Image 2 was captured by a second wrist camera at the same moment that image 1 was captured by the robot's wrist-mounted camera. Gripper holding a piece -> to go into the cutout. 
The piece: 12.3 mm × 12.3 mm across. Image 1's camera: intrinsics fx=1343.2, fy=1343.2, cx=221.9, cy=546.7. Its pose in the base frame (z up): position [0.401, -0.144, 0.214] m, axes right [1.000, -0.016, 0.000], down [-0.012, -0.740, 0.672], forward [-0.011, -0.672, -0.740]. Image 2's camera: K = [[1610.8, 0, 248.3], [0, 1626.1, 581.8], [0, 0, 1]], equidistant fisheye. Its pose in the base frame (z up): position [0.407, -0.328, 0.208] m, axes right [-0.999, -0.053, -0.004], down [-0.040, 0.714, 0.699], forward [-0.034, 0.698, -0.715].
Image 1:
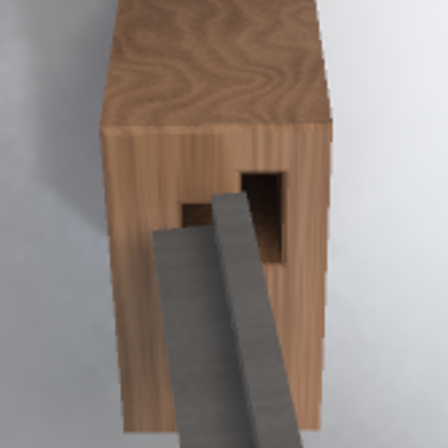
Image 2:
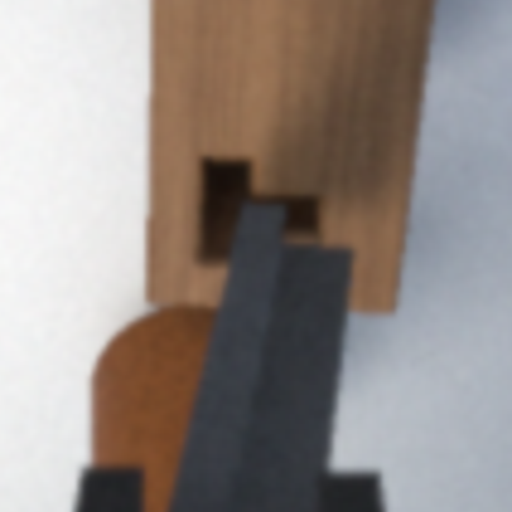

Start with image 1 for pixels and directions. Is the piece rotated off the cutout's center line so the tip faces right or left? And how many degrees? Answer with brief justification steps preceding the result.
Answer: Tip at [199, 234]
30 mm back along its center line: [225, 382]
If it were straight, that would be at [196, 366]
The difference has a component of 29.1 px right
At about 8.72 px/mm, that's 29.1 / 8.72 = 3.3 mm
Its tail end leans asin(3.3 / 30) = 6° that way, so its tip points left
=> Left, 6 deg
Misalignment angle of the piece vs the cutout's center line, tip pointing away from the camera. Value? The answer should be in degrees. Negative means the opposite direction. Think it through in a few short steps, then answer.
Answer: If it were straight, the piece would be seen about 29° from end-on
It's seen about 34° from end-on
Its tail end leans 34 - 29 = 5° away from the camera, so its tip points toward the camera
=> -5
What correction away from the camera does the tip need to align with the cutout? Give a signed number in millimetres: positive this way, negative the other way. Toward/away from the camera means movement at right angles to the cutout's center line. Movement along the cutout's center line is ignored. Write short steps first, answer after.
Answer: Image 1: tip at [199, 234], cutout at [231, 222]
Image 2: tip at [298, 254], cutout at [261, 214]
Let g be the gap along the axis, d the offset away from image 1's camera, and s the offset to the right in image 1
s ≈ -4.3 mm
In image 1 it looks 1.6 mm out along the axis: 0.48 g + 0.88 d + 0.02 s = 1.6
In image 2 it looks 4.4 mm out along the axis: 0.52 g - 0.85 d - 0.07 s = 4.4
Solving: g = 5.8 mm, d = -1.3 mm
=> 1.3
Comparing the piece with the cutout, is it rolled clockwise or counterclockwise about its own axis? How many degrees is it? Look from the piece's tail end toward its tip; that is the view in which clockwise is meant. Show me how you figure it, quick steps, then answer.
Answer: Across its tip, its midline runs from [157, 239] to [241, 230]
Matched to the cutout, that would run from [157, 237] to [241, 231]
So it's rolled about 2° counterclockwise
=> Counterclockwise, 2 deg
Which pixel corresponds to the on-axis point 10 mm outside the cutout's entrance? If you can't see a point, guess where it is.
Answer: [232, 260]
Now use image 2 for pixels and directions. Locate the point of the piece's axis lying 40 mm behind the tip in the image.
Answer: [261, 461]
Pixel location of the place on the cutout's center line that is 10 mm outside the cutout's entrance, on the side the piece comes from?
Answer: [261, 263]
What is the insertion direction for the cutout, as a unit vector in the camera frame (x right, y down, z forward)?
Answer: [0.00, -0.70, 0.72]
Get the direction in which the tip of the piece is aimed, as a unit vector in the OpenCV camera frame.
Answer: [0.11, -0.63, 0.77]
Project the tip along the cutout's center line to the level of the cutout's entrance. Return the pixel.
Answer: [297, 227]
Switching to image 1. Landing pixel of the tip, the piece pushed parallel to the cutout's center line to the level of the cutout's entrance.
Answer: [200, 213]
